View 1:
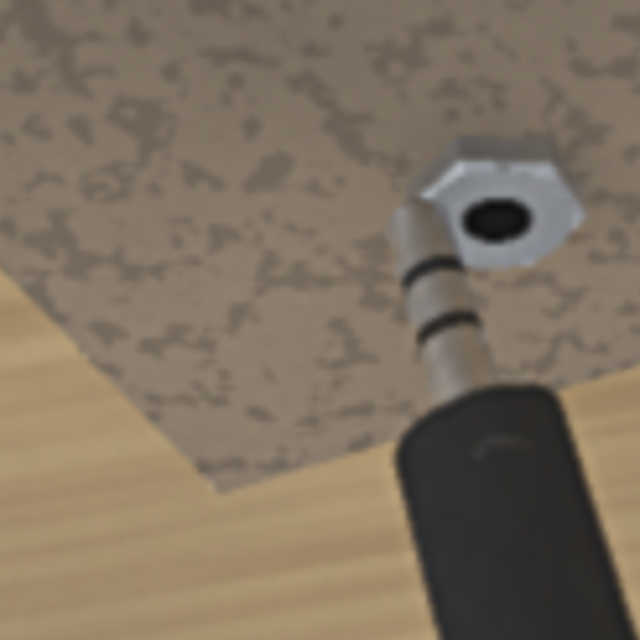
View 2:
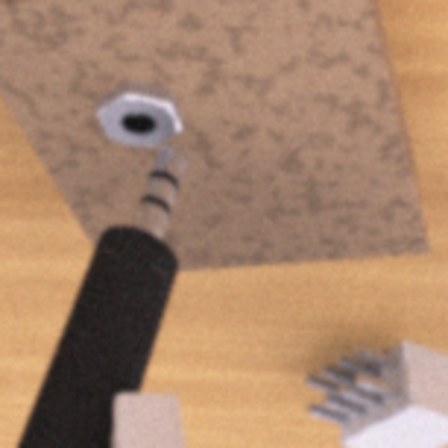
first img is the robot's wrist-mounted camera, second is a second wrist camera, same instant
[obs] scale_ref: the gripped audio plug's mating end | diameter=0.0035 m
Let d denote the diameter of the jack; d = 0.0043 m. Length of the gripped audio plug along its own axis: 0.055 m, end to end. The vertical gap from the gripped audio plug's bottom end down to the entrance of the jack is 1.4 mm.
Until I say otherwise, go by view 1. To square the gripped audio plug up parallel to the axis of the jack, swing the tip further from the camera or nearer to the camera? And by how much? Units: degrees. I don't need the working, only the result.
3° further
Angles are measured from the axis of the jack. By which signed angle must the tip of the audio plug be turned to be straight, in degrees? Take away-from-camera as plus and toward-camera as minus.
+3°
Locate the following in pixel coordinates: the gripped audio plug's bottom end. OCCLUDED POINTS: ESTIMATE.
(415, 212)
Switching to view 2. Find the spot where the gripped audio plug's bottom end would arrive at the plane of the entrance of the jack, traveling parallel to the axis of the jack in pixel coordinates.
(174, 142)
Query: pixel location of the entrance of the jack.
(138, 123)
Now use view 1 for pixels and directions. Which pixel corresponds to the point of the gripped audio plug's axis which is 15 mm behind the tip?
(484, 452)
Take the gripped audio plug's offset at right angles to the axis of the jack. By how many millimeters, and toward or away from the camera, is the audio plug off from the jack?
2.7 mm toward the camera.
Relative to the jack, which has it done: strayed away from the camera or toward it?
toward
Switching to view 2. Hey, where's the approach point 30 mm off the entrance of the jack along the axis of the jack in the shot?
(119, 393)
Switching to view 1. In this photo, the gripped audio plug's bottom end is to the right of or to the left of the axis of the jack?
left
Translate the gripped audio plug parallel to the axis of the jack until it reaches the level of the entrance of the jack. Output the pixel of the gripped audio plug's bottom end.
(415, 192)
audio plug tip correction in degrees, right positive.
15
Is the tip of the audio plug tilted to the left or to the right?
The tip is tilted to the left.
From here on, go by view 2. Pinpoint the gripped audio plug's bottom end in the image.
(174, 152)
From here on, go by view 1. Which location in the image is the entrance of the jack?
(497, 219)
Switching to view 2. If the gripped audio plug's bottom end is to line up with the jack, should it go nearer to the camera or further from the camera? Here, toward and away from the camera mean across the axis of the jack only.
nearer
